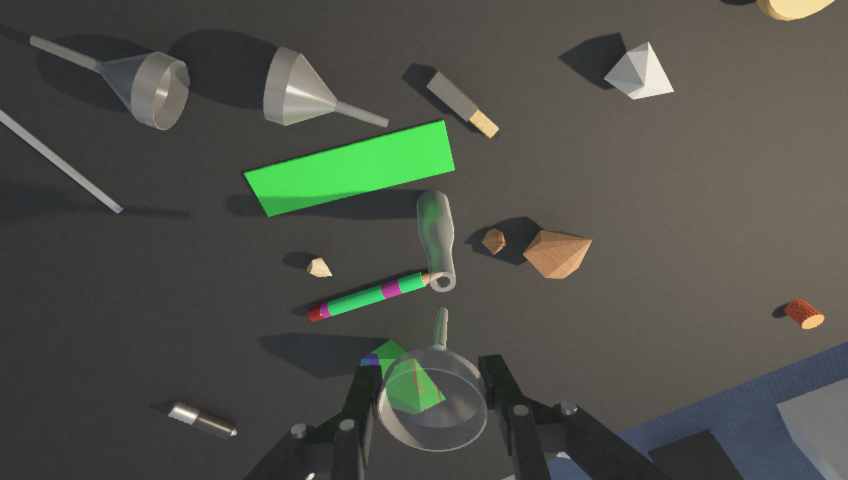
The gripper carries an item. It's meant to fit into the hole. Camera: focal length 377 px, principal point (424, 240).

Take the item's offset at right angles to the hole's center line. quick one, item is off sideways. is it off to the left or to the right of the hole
to the left
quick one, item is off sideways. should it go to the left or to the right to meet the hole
to the right
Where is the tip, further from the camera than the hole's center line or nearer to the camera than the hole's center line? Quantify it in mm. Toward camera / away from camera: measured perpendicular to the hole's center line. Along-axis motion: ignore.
Further, 5 mm
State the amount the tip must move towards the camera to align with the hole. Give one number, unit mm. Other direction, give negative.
+5
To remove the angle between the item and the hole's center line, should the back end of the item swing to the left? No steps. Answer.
No
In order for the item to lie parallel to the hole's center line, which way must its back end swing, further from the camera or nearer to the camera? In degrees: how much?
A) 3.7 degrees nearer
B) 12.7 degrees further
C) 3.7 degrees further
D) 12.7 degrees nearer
B
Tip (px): (442, 311)
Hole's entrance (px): (443, 282)
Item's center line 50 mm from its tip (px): (434, 382)
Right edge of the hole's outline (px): (450, 281)
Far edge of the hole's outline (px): (443, 287)
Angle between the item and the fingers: 11.2 degrees
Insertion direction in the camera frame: [-0.05, -0.56, 0.83]
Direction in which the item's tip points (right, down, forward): [0.11, -0.38, 0.92]
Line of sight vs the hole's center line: 40.8 degrees
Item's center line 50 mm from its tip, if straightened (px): (453, 400)
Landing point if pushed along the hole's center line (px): (440, 289)
